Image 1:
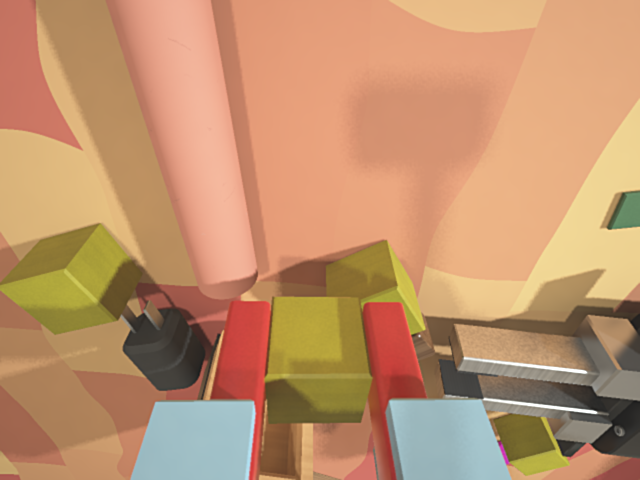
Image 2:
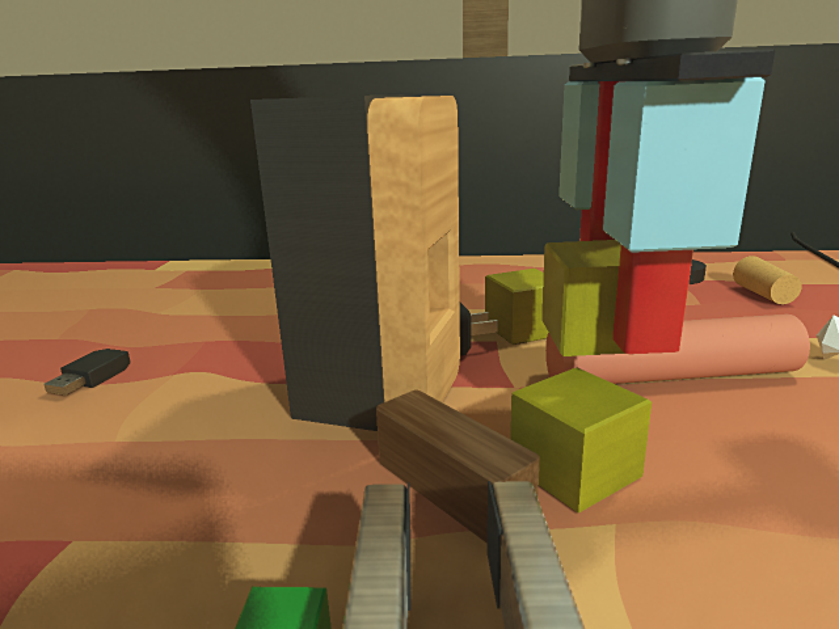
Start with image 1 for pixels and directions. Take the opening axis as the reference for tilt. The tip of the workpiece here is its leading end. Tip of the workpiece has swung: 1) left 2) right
2

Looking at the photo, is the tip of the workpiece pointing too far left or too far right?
It's pointing too far right.

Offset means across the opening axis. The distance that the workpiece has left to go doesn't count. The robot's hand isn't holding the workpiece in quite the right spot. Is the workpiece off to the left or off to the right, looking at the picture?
It's off to the right.

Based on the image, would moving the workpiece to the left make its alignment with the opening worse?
No
